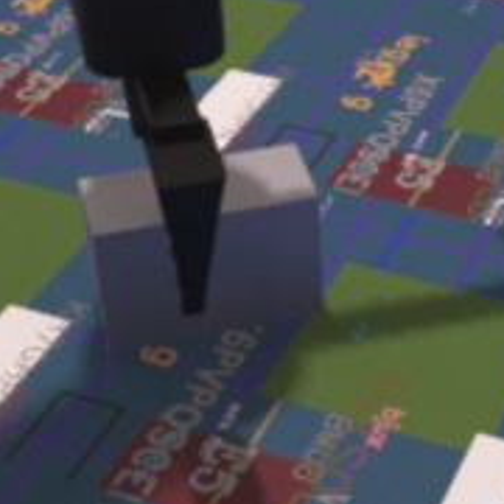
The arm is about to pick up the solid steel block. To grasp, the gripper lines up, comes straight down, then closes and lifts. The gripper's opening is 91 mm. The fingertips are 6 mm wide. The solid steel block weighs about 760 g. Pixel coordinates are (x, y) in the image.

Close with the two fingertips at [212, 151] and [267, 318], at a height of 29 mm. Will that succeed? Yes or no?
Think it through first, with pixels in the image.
Way in: clear.
The fingers overlap it by 18 mm from their tips.
Width at the pads: 30 mm
Once gripped, the pads press on it head-on.
Weight: about 760 g
Center of mass: [203, 247], 11 mm horizontally from the middle of where it's gripped
The pads can hold that.
Answer: Yes
